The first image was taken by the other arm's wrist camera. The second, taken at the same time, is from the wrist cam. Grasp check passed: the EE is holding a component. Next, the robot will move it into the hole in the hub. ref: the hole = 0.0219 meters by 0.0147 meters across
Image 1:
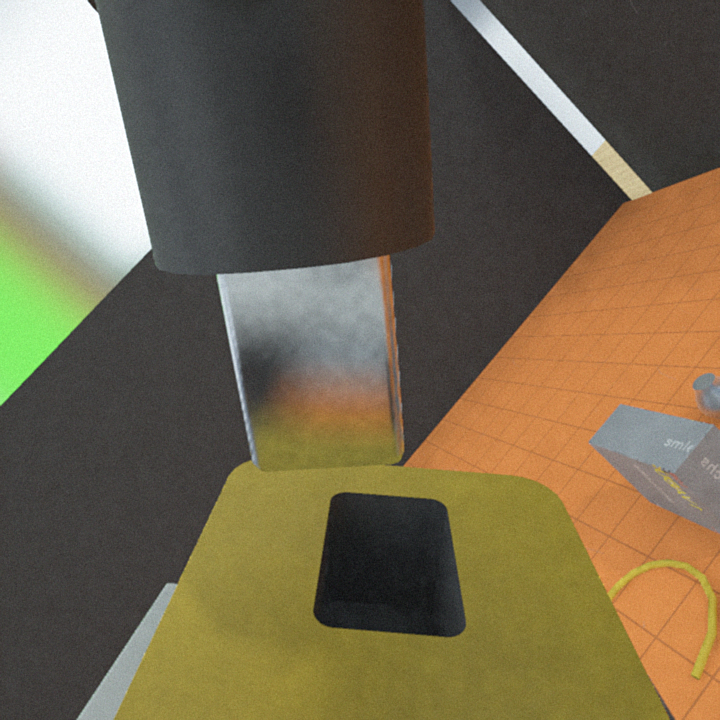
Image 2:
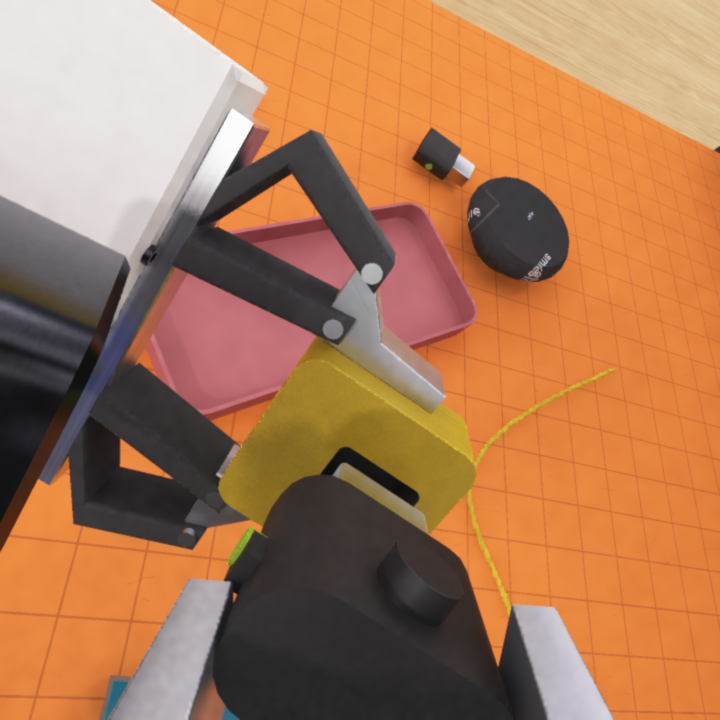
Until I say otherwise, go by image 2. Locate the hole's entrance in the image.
(365, 492)
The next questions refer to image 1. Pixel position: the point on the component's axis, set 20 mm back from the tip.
(310, 200)
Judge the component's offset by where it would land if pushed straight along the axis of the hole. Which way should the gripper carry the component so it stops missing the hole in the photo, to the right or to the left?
It should carry it to the right.
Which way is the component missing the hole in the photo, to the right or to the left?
It's missing it to the left.
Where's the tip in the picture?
(337, 415)
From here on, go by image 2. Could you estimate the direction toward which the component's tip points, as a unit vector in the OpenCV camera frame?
[0.01, -0.18, 0.98]
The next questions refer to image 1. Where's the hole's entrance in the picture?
(389, 552)
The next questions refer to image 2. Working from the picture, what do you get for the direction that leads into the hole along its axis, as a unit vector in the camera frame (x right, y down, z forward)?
[0.09, -0.31, 0.95]
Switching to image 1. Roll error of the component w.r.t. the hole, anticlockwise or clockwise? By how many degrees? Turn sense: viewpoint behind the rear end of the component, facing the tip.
0°
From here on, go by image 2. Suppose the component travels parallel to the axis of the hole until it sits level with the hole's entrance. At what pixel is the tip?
(373, 467)
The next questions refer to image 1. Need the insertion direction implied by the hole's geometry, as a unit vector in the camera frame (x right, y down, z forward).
[-0.06, 0.93, 0.36]
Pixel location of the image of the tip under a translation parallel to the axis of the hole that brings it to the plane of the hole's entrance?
(329, 562)
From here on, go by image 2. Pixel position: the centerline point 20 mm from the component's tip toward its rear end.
(367, 565)
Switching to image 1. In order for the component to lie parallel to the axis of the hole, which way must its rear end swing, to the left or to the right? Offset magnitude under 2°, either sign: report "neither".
Right
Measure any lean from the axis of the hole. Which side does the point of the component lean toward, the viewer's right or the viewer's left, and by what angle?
The viewer's right, 9°
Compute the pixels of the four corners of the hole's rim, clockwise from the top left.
(331, 490), (445, 499), (469, 639), (310, 626)
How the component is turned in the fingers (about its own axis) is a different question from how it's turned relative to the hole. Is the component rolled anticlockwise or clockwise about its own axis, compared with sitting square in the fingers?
Clockwise
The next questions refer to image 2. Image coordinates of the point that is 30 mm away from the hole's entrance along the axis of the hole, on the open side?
(351, 581)
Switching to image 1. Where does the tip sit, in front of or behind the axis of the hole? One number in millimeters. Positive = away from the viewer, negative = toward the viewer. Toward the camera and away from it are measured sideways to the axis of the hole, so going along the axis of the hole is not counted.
-2.4
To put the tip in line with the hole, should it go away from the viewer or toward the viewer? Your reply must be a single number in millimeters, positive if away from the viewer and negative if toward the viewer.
2.4
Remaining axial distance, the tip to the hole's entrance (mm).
17.5 mm
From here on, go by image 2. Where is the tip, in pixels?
(366, 510)
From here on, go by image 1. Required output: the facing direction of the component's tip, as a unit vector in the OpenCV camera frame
[0.09, 0.93, 0.36]
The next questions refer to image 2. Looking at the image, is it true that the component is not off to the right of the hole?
No
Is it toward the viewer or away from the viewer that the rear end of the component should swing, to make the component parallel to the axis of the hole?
Away
